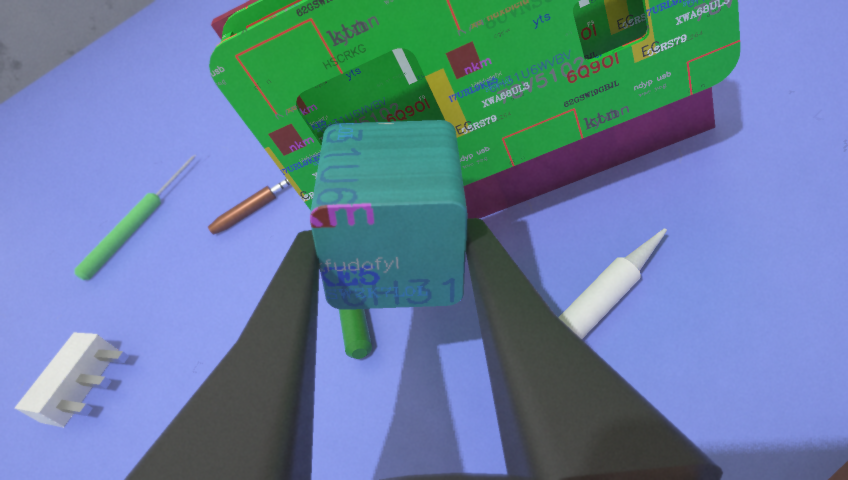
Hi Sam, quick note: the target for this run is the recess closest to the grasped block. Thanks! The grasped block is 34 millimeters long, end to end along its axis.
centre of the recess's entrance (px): (377, 124)
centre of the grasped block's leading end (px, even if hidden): (392, 175)
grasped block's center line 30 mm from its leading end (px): (392, 249)
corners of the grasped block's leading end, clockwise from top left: (323, 124), (454, 120), (452, 219), (338, 223)
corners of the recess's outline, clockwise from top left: (289, 98), (408, 42), (458, 147), (352, 192)
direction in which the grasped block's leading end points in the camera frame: [-0.04, -0.68, 0.73]
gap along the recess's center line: 12 mm
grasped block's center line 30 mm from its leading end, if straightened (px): (398, 246)
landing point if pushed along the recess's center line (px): (390, 151)

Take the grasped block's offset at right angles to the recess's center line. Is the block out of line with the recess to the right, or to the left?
right

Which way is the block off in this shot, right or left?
It's off to the right.

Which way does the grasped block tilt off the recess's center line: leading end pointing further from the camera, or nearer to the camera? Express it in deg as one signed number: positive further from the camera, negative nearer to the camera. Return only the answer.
-1

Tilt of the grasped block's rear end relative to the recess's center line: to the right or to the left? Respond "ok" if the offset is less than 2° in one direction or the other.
left

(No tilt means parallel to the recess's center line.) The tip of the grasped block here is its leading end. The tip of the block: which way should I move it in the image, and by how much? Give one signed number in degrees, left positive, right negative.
3°

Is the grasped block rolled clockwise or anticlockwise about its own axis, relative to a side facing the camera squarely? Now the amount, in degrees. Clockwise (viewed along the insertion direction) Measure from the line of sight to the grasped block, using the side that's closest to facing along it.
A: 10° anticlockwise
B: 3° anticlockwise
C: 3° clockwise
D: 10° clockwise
B

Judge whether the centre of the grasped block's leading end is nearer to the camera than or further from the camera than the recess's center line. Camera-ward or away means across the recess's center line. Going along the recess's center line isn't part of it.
further

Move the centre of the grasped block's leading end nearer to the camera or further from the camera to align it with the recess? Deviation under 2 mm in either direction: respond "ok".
nearer

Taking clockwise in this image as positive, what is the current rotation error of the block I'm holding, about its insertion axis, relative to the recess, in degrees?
+22°

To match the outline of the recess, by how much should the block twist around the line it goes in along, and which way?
Anticlockwise, 22°.
